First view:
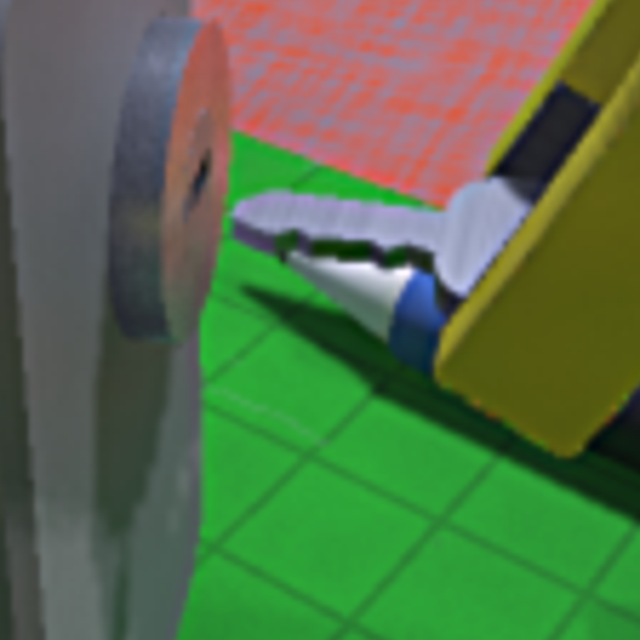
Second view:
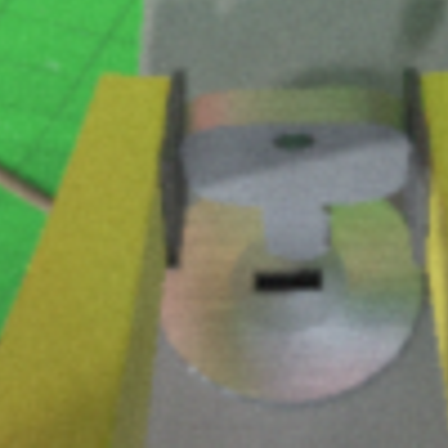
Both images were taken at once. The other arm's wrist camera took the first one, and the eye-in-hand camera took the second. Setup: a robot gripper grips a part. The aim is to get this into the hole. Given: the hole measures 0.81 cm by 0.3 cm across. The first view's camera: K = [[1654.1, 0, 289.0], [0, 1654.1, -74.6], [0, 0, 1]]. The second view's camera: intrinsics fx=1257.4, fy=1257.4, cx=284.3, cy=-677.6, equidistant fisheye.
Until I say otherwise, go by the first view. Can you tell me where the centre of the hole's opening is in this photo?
(199, 179)
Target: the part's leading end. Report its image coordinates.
(234, 220)
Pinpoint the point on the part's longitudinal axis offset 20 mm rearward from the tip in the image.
(439, 246)
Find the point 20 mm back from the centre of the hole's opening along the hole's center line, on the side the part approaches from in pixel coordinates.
(404, 198)
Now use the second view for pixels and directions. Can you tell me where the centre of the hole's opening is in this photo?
(288, 281)
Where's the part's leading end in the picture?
(302, 249)
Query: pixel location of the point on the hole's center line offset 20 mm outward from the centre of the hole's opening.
(272, 228)
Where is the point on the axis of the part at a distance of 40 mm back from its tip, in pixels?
(292, 112)
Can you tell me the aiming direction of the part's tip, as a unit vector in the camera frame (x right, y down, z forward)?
[0.03, 0.88, 0.48]
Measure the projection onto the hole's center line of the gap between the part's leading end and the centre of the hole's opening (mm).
3.8 mm
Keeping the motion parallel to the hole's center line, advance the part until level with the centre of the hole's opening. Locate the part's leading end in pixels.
(305, 259)
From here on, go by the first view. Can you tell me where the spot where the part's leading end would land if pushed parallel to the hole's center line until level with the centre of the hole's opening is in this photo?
(196, 216)
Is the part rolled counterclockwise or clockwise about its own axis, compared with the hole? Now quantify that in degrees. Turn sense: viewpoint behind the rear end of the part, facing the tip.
0°
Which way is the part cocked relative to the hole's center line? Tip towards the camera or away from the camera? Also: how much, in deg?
Away, 2°
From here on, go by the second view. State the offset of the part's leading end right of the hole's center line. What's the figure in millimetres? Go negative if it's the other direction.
2.6
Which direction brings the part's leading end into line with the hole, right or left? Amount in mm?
Left, 2.6 mm
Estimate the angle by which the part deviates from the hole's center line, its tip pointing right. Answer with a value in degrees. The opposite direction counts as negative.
-3
